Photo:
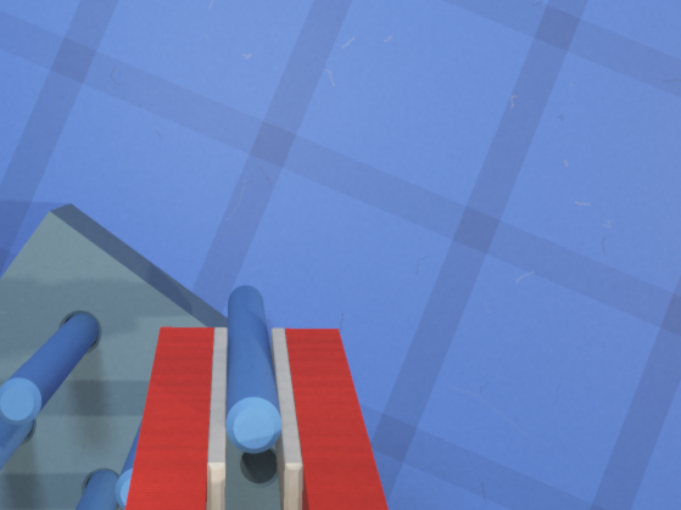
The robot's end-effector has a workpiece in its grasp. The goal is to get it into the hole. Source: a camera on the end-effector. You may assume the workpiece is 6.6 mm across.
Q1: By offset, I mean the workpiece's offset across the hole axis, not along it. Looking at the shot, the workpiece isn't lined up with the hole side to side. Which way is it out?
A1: Left
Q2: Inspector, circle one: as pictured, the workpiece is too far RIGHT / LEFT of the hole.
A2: Left
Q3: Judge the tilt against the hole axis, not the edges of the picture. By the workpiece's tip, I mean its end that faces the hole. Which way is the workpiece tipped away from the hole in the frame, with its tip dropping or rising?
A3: rising
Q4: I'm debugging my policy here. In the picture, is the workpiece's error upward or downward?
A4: Upward
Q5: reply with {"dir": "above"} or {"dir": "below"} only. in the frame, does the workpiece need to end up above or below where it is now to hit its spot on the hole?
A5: {"dir": "below"}
